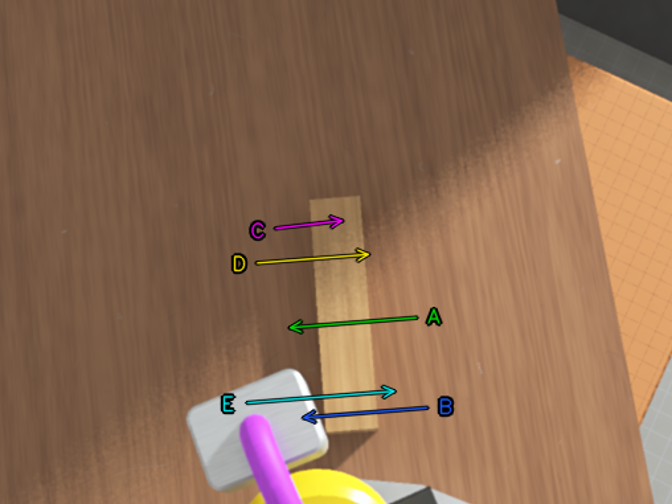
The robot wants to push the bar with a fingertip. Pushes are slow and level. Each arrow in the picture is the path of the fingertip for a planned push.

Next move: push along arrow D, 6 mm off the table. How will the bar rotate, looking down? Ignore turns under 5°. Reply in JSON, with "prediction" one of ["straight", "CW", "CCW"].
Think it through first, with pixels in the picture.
The push goes from [256, 263] to [368, 254].
In the picture, it goes mostly right.
The center of mass is at [343, 314].
The push's line passes above the center of mass.
Pushing right, above the center of mass, turns it clockwise.
Answer: {"prediction": "CW"}
